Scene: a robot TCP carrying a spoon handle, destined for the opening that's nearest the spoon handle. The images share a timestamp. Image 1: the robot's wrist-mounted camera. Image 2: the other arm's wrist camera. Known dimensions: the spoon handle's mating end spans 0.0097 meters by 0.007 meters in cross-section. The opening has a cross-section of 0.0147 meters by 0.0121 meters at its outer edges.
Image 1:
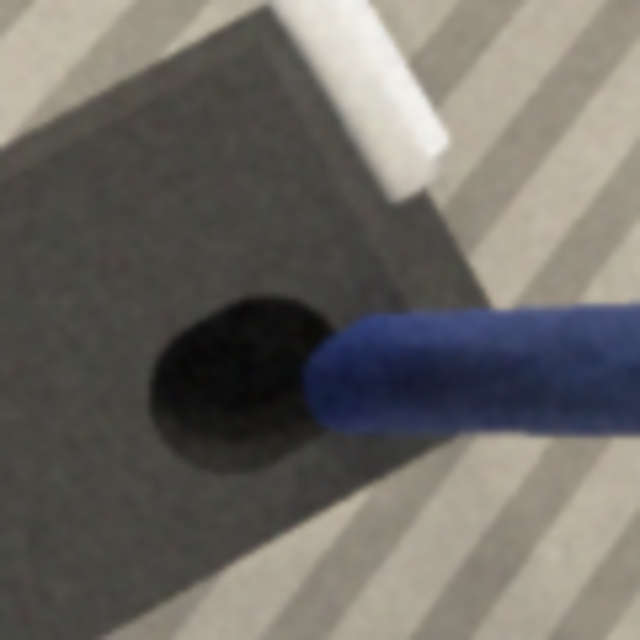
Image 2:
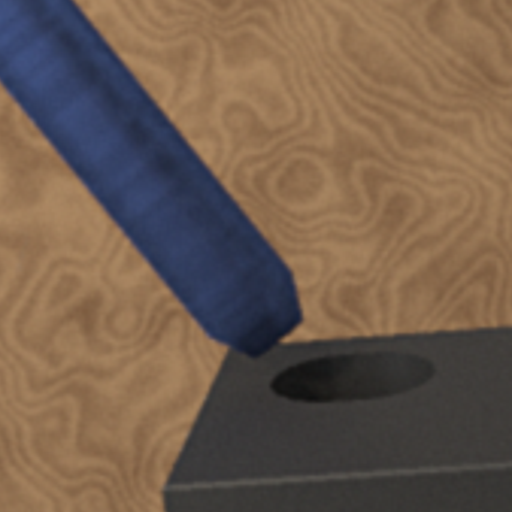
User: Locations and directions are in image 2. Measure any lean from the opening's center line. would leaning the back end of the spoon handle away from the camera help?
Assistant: no

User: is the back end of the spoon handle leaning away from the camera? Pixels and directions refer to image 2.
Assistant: yes

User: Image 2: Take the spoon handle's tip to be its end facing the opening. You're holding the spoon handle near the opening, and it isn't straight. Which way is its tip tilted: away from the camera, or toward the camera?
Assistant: toward

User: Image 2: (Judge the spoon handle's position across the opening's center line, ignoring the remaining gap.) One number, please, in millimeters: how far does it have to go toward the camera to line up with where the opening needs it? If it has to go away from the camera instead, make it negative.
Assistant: +2.9 mm

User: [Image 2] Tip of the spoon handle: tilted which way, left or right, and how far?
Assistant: 32° to the right

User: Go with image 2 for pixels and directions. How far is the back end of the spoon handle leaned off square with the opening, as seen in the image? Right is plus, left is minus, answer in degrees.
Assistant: -32°

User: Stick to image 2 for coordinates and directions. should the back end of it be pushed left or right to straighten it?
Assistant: right

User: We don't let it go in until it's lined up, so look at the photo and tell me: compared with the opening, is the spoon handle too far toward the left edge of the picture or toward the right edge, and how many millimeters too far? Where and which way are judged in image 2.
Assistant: Toward the left edge, 6.1 mm
